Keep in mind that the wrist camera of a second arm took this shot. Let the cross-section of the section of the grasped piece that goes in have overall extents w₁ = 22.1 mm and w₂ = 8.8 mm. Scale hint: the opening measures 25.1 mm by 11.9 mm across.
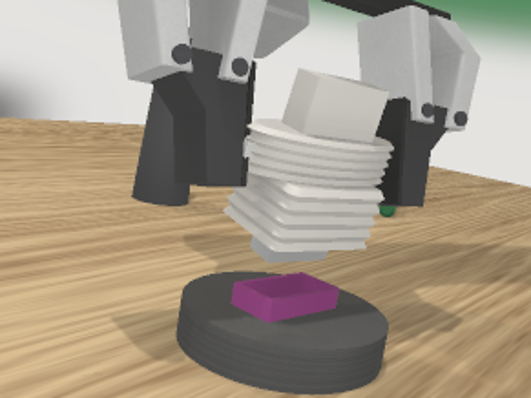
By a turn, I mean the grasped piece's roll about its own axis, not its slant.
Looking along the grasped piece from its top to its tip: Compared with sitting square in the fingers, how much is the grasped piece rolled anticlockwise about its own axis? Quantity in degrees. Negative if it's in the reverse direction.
+8.3
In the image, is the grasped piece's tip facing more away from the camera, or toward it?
away
